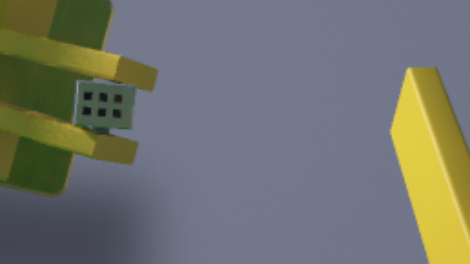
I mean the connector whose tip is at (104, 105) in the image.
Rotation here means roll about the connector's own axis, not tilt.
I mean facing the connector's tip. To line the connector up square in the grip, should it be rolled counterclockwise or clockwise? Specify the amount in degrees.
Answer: 10° clockwise
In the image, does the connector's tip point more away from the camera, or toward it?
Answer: toward
